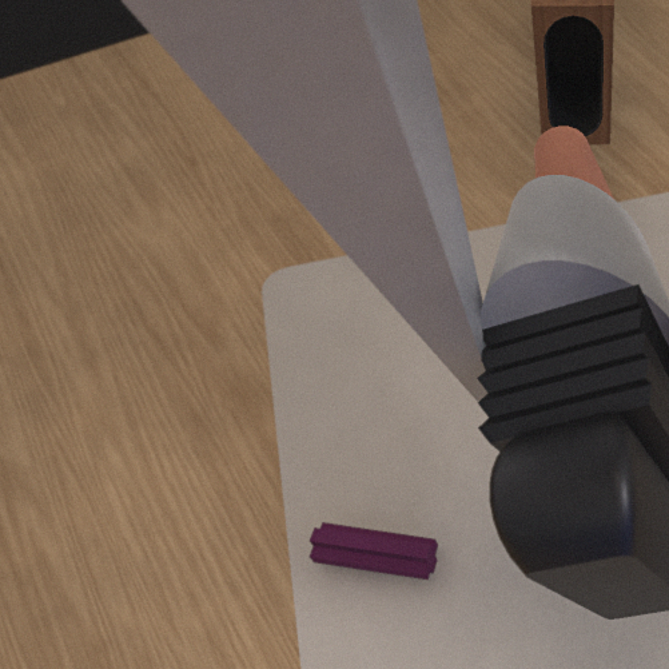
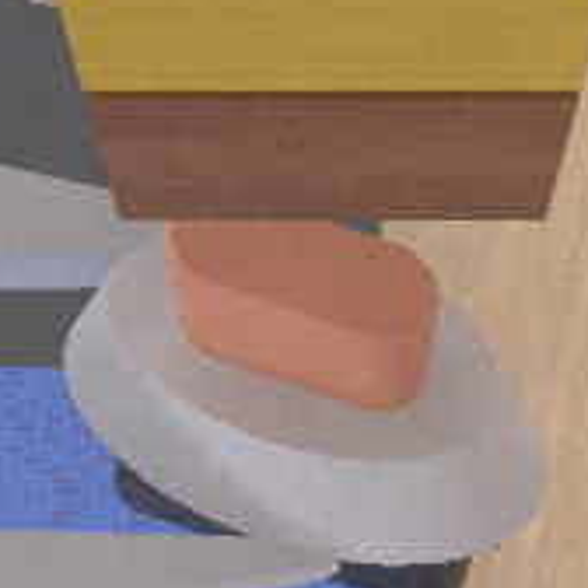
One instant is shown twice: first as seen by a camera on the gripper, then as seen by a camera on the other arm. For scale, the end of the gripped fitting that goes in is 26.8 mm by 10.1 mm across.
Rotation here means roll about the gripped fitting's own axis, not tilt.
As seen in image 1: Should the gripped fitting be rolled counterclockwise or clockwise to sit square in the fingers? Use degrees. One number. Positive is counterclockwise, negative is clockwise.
-19
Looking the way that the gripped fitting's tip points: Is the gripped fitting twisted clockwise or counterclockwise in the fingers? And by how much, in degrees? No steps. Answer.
counterclockwise, 19°
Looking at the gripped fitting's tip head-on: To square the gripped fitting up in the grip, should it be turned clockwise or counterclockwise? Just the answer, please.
counterclockwise
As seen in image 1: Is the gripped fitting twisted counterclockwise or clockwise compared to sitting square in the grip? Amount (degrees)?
counterclockwise, 19°
